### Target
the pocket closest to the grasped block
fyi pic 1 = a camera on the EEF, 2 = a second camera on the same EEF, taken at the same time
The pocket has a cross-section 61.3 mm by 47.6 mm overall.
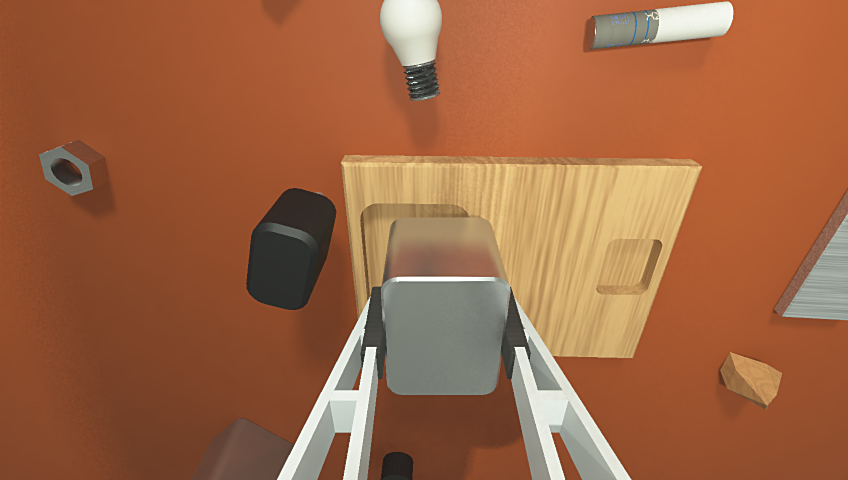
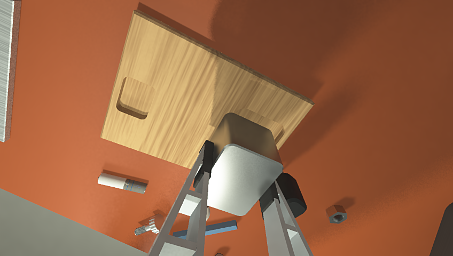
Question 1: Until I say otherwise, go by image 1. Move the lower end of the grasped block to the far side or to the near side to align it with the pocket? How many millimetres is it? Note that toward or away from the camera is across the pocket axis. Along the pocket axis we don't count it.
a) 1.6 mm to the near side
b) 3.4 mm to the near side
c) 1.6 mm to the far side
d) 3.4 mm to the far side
c
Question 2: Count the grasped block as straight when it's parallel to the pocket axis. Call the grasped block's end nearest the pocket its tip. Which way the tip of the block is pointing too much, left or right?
It points too much to the left.
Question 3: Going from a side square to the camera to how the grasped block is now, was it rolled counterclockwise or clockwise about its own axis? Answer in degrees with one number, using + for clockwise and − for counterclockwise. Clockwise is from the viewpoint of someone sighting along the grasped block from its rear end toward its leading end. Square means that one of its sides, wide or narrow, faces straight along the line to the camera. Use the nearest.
3.8
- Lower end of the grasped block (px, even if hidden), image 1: (440, 273)
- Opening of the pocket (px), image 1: (415, 264)
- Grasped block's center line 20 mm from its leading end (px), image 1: (441, 302)
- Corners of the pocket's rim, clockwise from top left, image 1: (358, 202), (471, 204), (464, 316), (368, 314)
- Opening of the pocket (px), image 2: (246, 144)
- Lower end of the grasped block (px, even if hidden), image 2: (234, 147)
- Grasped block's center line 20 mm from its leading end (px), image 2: (235, 162)
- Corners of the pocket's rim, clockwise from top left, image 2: (239, 105), (289, 128), (251, 176), (206, 160)
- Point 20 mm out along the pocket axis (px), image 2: (248, 159)
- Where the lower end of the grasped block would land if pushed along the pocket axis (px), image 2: (234, 141)
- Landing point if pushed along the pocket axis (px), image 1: (440, 262)
